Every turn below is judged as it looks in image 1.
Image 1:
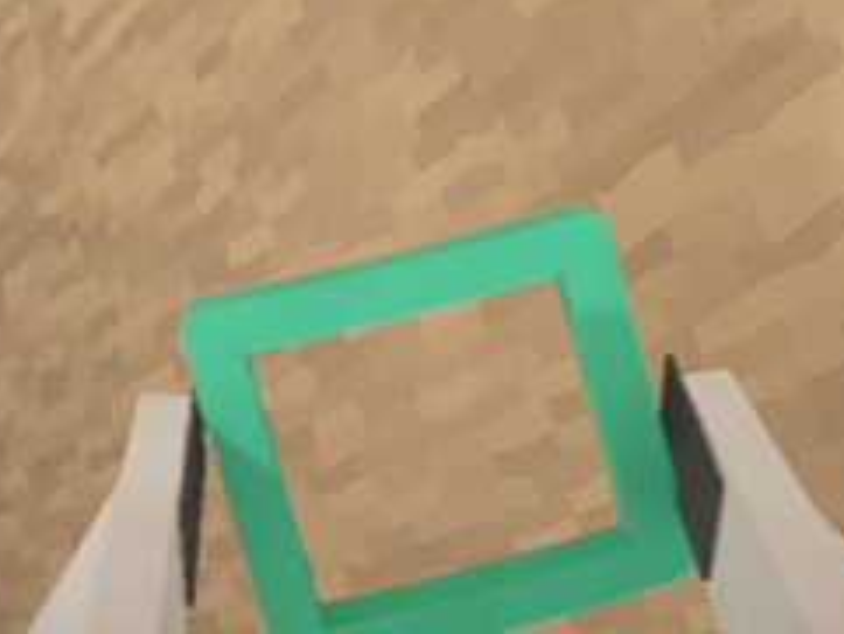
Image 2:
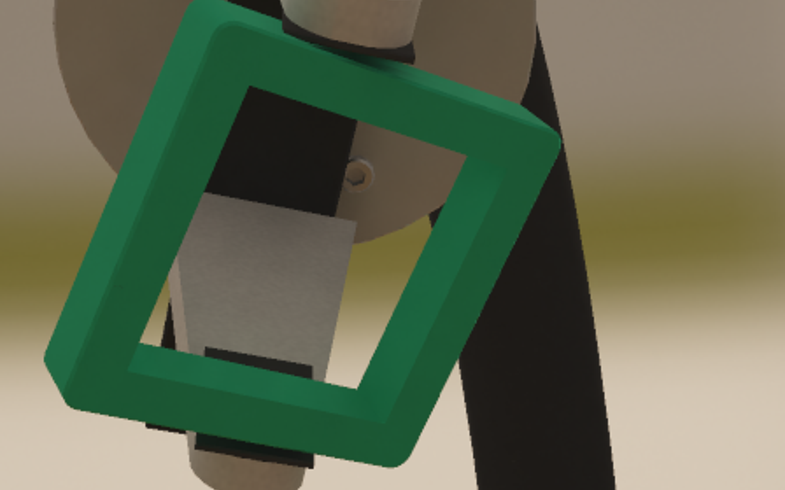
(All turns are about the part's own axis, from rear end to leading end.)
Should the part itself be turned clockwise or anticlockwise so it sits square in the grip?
clockwise
